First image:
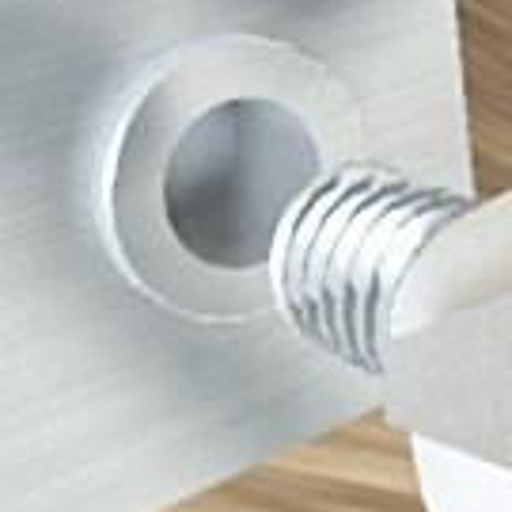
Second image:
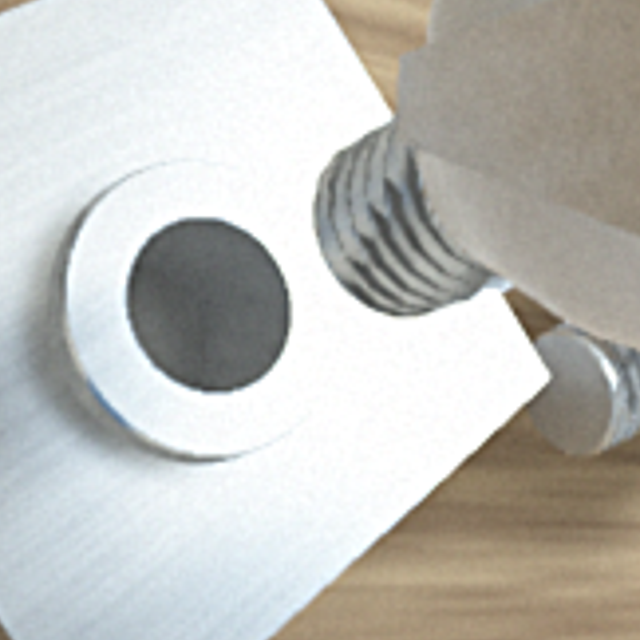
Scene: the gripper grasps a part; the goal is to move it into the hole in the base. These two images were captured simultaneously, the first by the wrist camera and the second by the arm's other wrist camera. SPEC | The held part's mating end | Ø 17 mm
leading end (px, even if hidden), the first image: [346, 252]
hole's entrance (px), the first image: [245, 184]
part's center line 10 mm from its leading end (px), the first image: [420, 286]
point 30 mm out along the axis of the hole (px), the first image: [425, 275]
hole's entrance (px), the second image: [213, 303]
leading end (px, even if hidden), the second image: [392, 228]
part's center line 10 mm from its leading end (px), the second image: [459, 195]
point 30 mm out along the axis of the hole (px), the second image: [400, 211]
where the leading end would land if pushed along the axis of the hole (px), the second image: [249, 297]
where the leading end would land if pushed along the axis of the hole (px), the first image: [210, 182]
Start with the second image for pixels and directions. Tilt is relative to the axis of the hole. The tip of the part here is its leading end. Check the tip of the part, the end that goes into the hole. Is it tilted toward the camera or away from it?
Away from it
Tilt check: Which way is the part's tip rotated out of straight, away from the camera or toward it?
The tip is rotated 3° away from the camera.
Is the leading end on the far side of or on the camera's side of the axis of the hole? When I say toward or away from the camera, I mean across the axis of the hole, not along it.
far side
